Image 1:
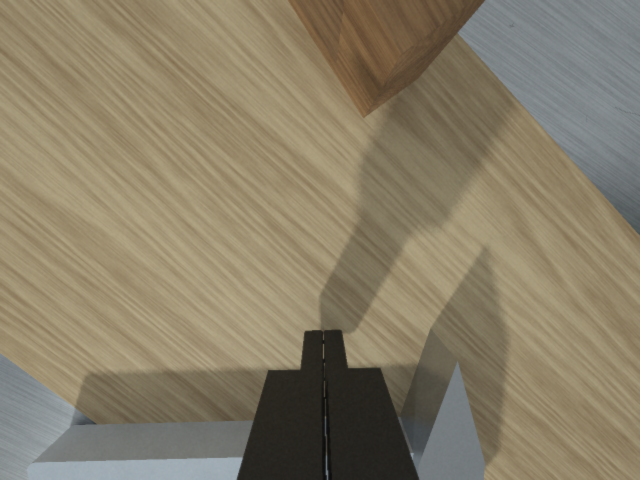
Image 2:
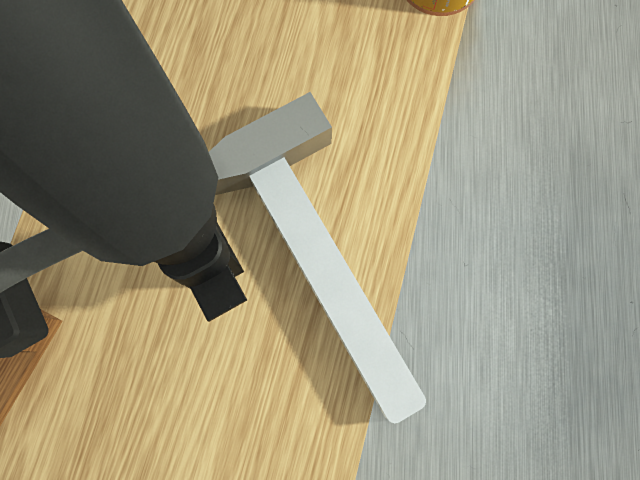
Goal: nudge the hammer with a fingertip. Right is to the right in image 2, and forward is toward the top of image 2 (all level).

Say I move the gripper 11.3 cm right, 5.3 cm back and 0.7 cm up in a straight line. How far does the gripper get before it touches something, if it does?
About 6.7 cm
